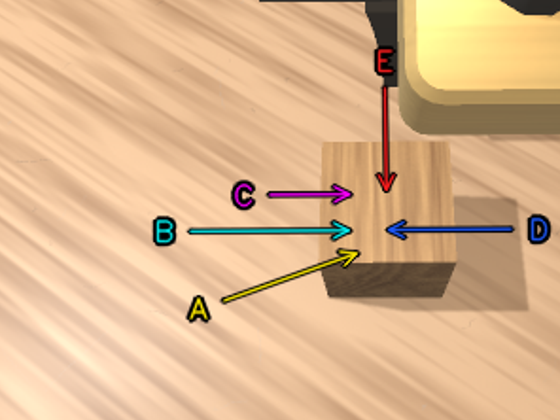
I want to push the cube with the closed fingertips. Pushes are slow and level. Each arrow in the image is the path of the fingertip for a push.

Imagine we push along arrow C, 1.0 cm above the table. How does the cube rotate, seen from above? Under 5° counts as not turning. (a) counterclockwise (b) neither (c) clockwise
c
